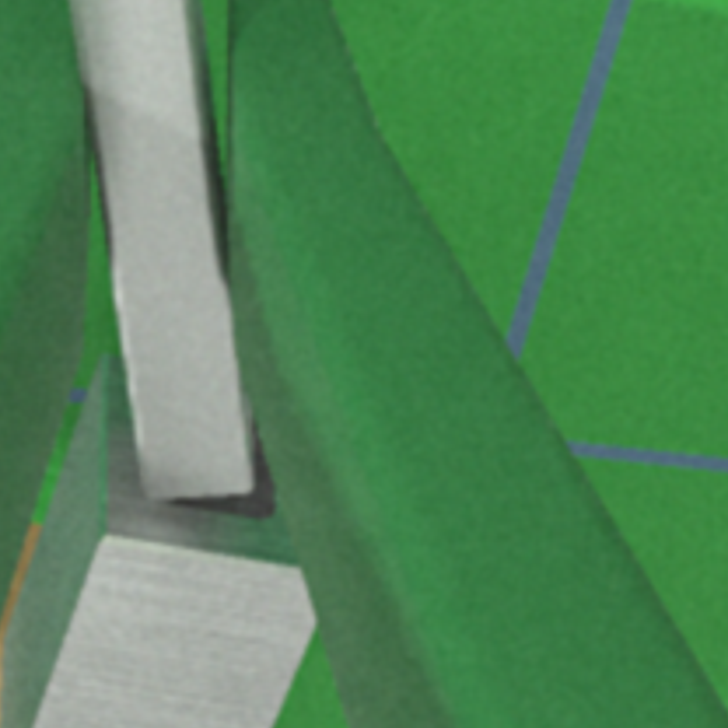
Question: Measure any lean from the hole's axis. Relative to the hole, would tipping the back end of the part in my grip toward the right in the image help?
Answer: Yes
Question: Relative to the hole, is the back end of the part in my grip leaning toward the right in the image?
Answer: No
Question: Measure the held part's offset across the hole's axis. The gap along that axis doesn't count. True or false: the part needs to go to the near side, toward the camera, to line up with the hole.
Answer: False
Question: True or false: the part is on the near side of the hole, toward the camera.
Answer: True
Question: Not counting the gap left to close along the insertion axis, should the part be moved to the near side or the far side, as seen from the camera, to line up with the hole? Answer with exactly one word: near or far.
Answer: far
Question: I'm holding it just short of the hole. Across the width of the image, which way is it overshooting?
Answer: To the left.
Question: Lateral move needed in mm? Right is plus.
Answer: 1 mm
